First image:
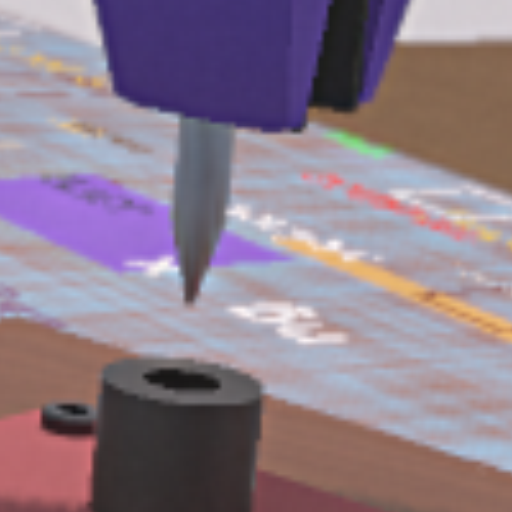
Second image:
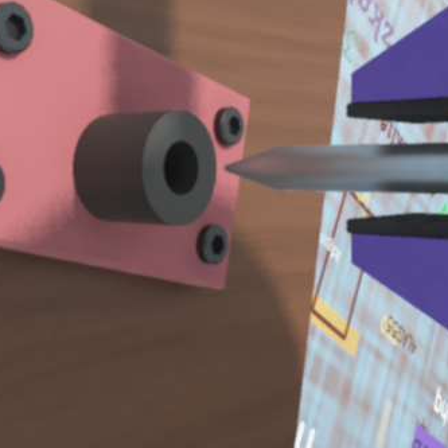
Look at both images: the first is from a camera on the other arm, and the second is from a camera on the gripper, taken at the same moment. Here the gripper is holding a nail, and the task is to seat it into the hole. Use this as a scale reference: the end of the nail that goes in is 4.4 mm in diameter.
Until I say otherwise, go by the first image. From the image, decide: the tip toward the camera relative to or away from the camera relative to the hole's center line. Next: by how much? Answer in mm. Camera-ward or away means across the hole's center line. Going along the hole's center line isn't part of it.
0 mm
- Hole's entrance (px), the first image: x=182, y=380
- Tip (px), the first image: x=189, y=303
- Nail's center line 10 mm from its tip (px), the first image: x=202, y=175
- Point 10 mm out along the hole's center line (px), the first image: x=195, y=252
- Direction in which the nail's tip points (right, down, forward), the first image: [-0.09, 0.99, 0.12]
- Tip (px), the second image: x=226, y=168
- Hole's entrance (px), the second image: x=181, y=168
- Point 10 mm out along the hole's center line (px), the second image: x=258, y=168
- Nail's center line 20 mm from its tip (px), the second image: x=411, y=168
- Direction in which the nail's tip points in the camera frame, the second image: [-0.75, 0.00, 0.66]
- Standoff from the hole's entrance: 6 mm
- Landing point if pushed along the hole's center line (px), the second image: x=181, y=168
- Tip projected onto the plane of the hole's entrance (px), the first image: x=182, y=380
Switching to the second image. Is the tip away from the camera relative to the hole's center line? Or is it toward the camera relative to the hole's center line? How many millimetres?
0 mm
